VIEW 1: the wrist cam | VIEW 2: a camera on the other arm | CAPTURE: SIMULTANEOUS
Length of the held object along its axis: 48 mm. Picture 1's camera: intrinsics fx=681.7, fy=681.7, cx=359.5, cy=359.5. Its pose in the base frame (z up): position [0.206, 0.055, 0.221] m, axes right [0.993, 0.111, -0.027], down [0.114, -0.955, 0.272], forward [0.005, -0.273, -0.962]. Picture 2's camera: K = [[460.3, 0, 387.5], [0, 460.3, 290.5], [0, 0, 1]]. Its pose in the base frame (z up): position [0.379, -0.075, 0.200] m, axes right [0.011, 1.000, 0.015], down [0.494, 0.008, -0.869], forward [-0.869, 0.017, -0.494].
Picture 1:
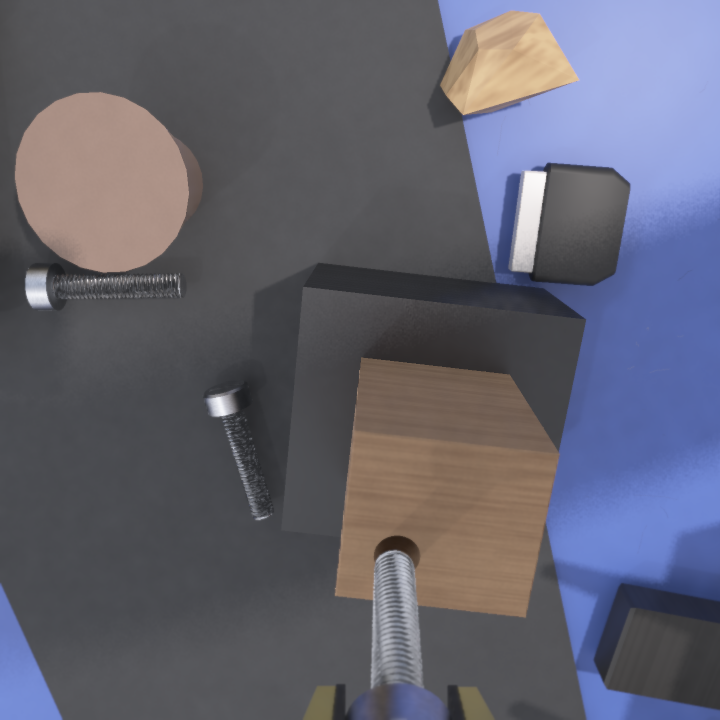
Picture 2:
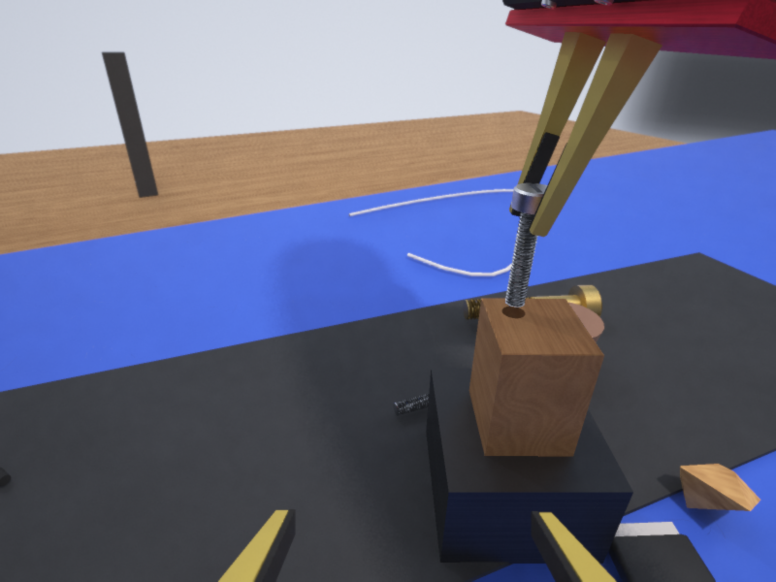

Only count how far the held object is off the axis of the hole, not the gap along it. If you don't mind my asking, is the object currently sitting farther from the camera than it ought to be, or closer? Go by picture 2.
farther
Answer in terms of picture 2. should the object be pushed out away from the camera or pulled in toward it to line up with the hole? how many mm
pulled in toward the camera, 0.6 mm
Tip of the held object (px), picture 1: (394, 566)
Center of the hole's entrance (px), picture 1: (397, 556)
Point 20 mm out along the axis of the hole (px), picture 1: (399, 619)
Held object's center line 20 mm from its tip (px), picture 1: (395, 632)
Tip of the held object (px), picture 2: (514, 303)
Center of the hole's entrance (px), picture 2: (513, 312)
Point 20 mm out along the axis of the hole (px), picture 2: (521, 268)
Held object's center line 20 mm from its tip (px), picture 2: (522, 258)
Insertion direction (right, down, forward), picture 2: [-0.02, 0.87, 0.49]
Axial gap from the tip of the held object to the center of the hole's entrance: 4.0 mm
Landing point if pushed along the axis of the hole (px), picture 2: (513, 311)
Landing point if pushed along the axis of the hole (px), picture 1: (393, 555)
